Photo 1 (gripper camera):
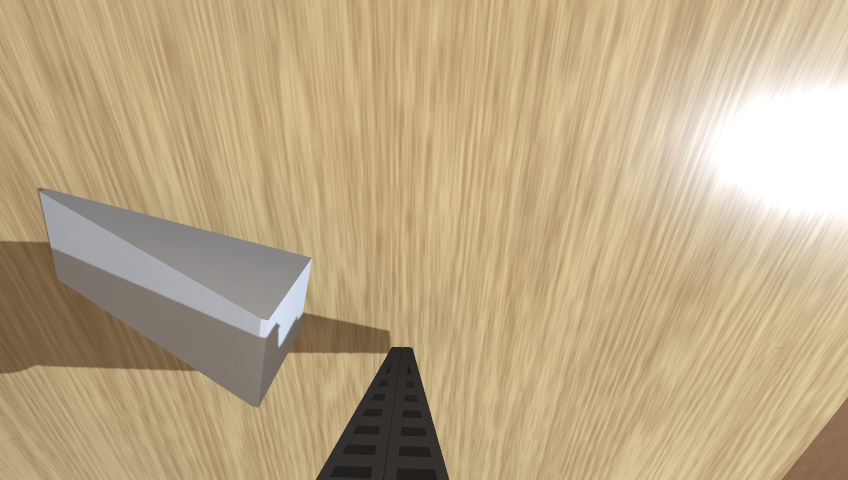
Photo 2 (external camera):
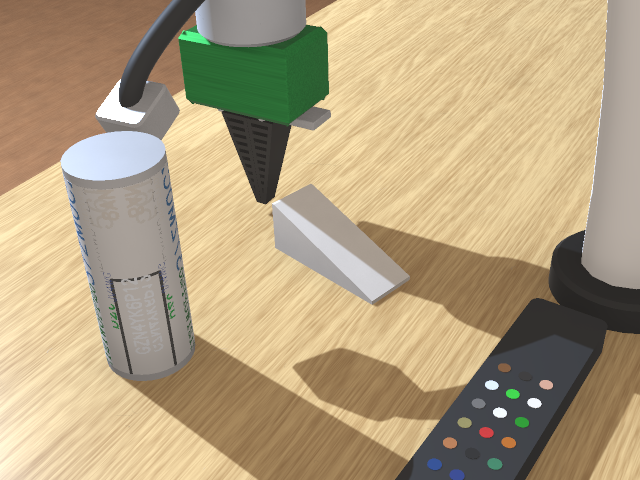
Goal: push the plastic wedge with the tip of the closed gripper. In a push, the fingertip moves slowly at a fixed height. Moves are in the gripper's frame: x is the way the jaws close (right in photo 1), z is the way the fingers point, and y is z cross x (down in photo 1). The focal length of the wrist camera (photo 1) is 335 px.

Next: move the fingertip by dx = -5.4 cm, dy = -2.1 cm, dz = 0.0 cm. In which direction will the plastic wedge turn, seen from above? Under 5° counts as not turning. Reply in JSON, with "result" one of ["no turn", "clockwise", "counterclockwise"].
{"result": "no turn"}
